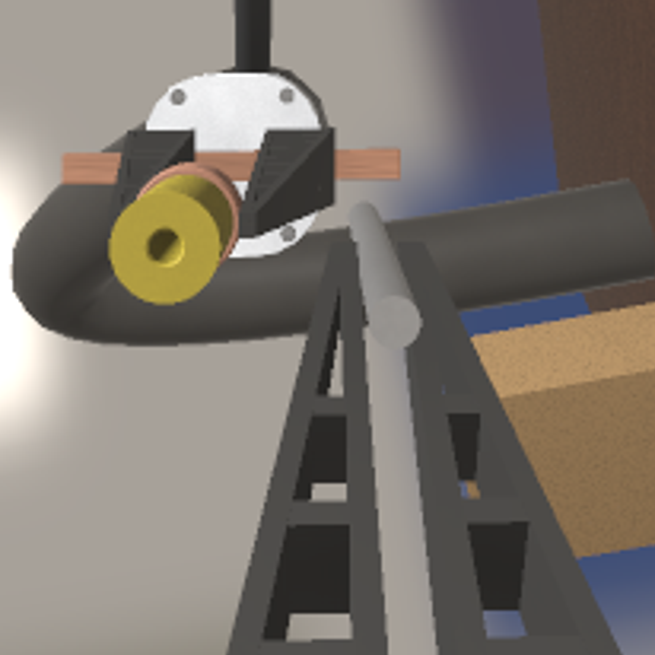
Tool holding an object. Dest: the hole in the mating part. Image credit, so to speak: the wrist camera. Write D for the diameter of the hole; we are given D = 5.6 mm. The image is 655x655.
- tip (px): (363, 217)
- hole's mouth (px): (165, 247)
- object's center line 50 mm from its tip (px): (385, 292)
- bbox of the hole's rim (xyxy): [148, 230, 181, 264]
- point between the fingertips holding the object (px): (377, 257)
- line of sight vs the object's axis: 9°
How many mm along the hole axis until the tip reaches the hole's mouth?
Can't tell exactly when looking along the axis: about 0 to 18 mm. A side view would settle it.
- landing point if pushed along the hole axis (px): (360, 207)
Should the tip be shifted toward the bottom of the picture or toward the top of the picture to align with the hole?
down
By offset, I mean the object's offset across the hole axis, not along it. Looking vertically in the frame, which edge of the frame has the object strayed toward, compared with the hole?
The top edge
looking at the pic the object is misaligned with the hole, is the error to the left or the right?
to the right
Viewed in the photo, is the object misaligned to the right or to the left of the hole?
Right
